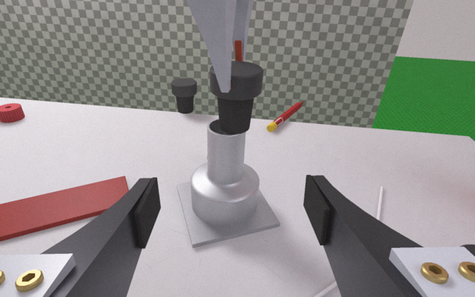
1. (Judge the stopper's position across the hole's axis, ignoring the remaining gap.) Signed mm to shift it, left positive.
5.9 mm
